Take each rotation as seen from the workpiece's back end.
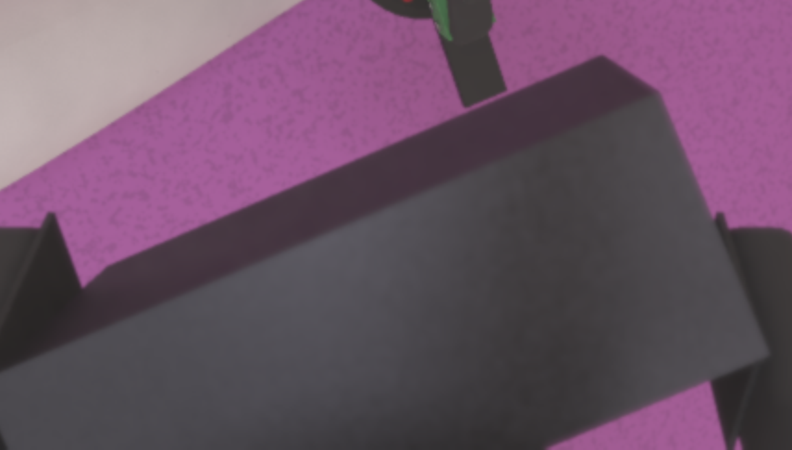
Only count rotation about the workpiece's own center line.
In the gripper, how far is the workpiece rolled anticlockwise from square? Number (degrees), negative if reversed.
23

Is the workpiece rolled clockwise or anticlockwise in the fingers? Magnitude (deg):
23° anticlockwise
